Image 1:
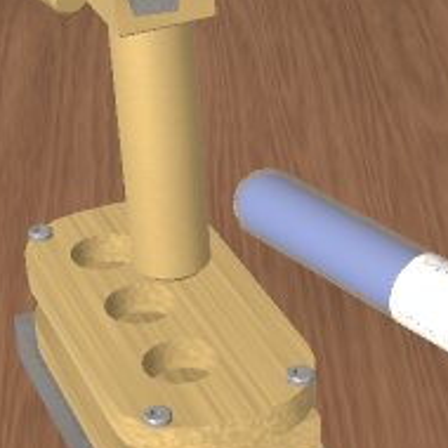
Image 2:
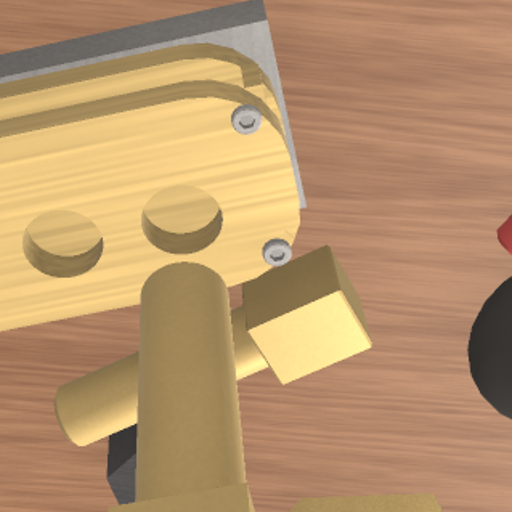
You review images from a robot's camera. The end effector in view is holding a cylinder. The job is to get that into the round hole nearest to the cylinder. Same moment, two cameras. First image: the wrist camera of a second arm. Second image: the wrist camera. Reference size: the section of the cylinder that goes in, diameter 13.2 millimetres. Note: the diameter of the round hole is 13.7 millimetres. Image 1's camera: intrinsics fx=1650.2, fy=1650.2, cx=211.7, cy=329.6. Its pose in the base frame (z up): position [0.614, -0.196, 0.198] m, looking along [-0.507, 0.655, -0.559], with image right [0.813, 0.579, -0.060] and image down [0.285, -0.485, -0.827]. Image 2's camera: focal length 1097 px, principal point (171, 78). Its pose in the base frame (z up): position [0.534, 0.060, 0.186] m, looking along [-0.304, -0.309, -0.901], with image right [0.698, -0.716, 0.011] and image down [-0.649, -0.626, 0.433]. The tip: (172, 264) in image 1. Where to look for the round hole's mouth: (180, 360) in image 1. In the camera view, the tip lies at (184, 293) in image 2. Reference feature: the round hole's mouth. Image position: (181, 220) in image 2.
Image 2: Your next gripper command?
It's lined up and straight, so guide it straight in.
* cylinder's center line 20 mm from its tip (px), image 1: (162, 159)
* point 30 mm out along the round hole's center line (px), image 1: (167, 212)
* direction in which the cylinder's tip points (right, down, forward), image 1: [0.06, 0.83, 0.56]
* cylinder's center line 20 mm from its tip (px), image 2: (187, 384)
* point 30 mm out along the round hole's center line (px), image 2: (185, 336)
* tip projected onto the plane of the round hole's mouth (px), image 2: (181, 220)
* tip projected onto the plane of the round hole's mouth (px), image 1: (180, 360)
